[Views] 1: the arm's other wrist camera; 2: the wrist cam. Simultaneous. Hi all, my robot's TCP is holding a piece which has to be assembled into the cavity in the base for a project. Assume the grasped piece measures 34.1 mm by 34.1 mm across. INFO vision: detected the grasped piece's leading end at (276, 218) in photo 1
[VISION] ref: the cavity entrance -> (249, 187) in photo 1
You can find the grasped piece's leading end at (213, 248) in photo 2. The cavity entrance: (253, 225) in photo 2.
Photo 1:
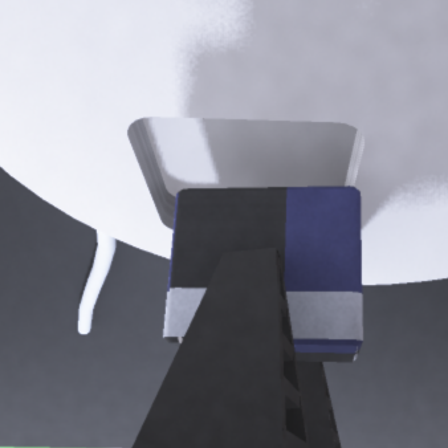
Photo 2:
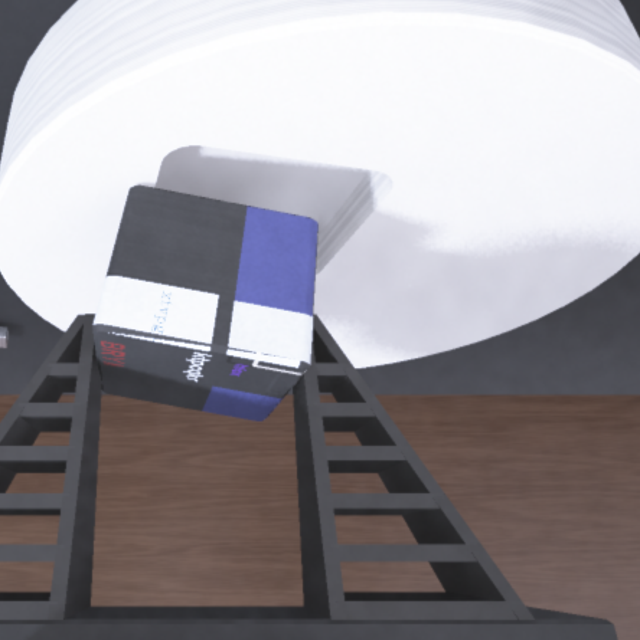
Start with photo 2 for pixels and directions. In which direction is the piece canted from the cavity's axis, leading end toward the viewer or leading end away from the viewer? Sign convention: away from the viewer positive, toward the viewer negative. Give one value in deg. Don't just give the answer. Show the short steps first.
If it were straight, the piece would be seen about 60° from end-on
It's seen about 58° from end-on
Its back end leans 60 - 58 = 2° toward the viewer, so its leading end points away from the viewer
=> +2
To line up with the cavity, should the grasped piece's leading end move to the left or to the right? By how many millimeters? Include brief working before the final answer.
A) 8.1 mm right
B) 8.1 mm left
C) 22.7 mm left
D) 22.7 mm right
Leading end at (213, 248), cavity at (253, 225)
Gap along the axis ≈ 3.0 mm
Pushed straight in, it lands at (212, 236)
Its miss has a component of 40.8 px to the left
Scale that way ≈ 5.02 px/mm
Offset = 40.8 / 5.02 = 8.1 mm
=> A
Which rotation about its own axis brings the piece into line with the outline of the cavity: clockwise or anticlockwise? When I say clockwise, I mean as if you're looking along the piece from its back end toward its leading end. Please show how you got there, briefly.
Across its leading end, its midline runs from (133, 233) to (292, 263)
Matched to the cavity, that would run from (134, 228) to (289, 267)
So it's rolled about 6° anticlockwise
=> clockwise
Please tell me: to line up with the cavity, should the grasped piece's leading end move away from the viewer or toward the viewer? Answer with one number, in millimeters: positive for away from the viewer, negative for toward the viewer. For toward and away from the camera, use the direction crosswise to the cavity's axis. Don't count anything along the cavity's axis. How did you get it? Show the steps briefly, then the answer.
Photo 2: leading end at (213, 248), cavity at (253, 225)
Photo 1: leading end at (276, 218), cavity at (249, 187)
Let g be the gap along the axis, d the offset away from photo 2's camera, and s the offset to the right in photo 2
s ≈ -8.1 mm
In photo 2 it looks 4.1 mm out along the axis: 0.84 g + 0.54 d + 0.02 s = 4.1
In photo 1 it looks 6.0 mm across the axis (right is positive): 0.93 d - 0.36 s = 6.0
Solving: g = 2.9 mm, d = 3.3 mm
=> -3.3
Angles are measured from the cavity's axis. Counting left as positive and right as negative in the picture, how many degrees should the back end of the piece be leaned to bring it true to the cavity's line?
-9°
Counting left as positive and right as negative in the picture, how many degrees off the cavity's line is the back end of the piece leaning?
9°
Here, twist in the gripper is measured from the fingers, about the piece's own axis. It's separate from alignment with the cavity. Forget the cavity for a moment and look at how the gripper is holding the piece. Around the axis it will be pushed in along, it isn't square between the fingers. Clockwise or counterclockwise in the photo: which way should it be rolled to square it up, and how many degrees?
counterclockwise, 6 degrees
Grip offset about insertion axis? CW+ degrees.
+6°
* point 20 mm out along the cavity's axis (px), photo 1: (243, 278)
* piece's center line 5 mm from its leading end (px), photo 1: (275, 240)
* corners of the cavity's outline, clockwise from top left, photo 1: (119, 115), (369, 123), (340, 238), (165, 232)
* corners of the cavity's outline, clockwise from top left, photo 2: (166, 140), (405, 174), (311, 282), (134, 264)
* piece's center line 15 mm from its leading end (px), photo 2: (202, 315)
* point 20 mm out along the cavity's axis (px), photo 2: (258, 318)
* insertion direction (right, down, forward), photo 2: [-0.01, -0.89, 0.46]
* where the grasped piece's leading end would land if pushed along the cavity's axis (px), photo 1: (276, 205)
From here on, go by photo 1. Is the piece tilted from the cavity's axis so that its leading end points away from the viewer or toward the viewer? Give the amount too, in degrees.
9 degrees toward
